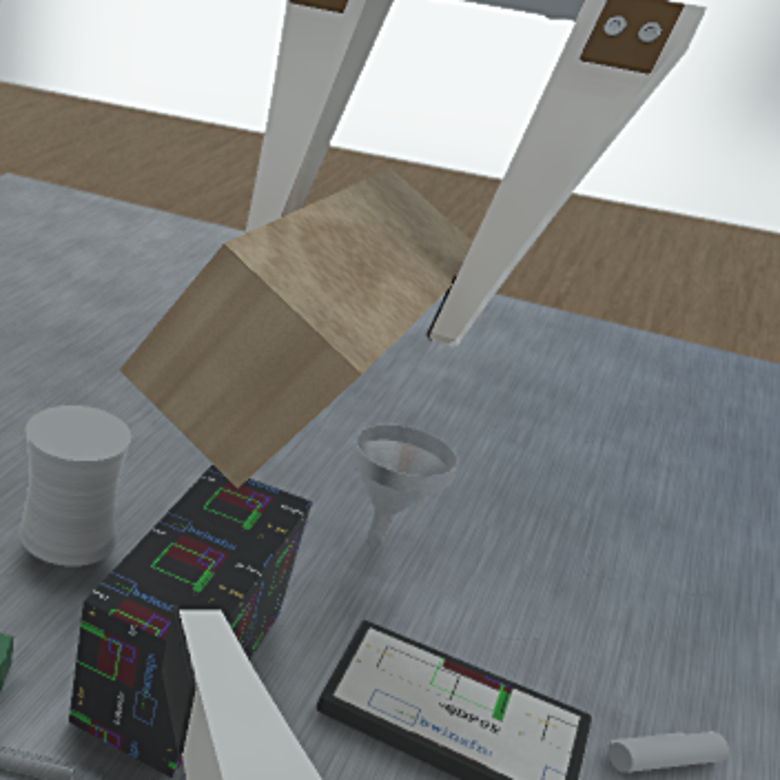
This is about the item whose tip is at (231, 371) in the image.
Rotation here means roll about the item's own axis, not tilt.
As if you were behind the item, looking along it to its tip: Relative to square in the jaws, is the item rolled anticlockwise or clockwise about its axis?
Anticlockwise
